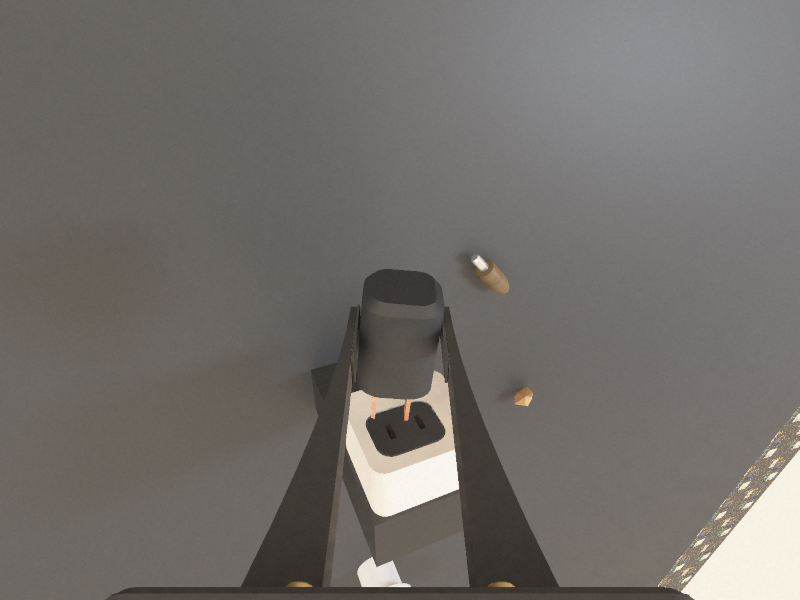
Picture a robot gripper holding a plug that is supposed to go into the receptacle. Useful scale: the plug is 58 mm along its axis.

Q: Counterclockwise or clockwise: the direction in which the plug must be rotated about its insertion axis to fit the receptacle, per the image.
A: counterclockwise
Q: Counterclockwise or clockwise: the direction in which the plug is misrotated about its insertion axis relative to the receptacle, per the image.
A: clockwise
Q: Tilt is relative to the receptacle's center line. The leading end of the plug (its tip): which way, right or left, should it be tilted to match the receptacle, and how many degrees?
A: Right, 5°
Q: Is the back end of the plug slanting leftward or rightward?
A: It slants rightward.
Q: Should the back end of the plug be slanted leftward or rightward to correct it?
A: It should be slanted leftward.
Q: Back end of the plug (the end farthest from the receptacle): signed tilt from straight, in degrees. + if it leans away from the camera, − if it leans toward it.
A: 3°
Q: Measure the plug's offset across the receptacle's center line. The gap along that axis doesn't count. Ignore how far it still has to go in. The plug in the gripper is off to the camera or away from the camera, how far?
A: To the camera, 1.8 mm.
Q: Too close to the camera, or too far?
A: Too close.
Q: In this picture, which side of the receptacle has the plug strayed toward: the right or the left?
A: It has strayed toward the left.
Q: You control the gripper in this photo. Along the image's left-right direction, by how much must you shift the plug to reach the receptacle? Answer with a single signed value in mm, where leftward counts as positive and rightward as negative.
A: -6.1 mm
